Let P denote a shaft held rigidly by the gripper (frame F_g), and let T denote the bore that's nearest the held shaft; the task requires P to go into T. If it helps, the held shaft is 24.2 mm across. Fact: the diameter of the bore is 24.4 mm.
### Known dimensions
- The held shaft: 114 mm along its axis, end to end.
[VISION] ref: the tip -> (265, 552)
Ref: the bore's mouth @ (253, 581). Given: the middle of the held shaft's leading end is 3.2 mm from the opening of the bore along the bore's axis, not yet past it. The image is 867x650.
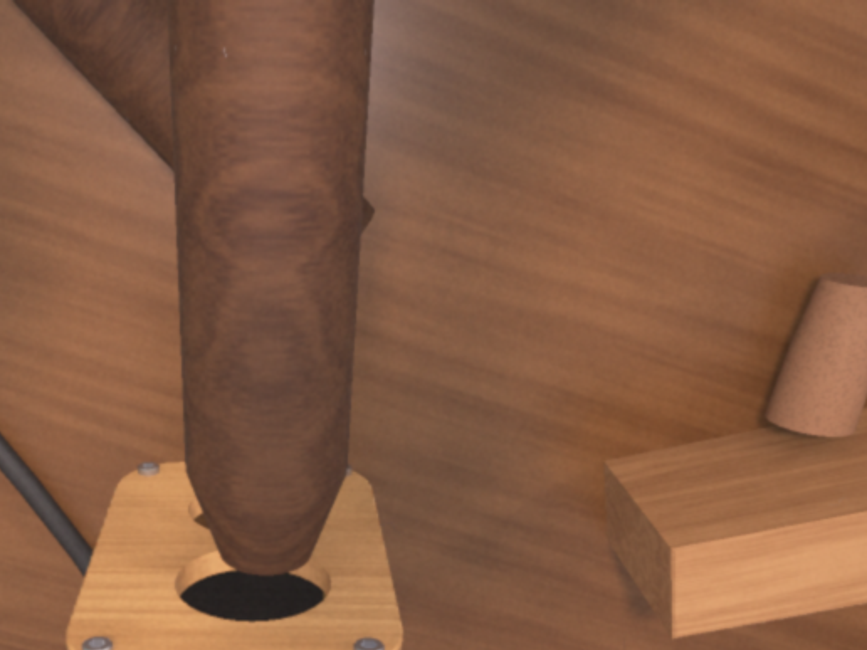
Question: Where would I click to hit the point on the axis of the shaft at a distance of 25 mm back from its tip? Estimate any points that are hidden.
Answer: (267, 398)
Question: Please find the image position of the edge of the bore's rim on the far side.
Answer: (253, 546)
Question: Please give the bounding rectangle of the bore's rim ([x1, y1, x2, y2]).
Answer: [174, 546, 331, 621]
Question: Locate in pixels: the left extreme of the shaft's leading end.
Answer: (220, 552)
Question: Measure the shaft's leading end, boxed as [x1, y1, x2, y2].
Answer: [220, 532, 310, 574]
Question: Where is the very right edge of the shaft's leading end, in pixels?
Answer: (310, 553)
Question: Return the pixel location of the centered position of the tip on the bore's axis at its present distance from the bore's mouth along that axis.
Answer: (253, 563)
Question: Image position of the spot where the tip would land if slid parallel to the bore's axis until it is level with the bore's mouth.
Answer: (265, 570)
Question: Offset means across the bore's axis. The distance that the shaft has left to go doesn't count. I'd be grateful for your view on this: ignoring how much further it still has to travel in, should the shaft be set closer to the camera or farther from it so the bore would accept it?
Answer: closer
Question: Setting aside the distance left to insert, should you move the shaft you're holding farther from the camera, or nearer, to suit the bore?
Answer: Nearer
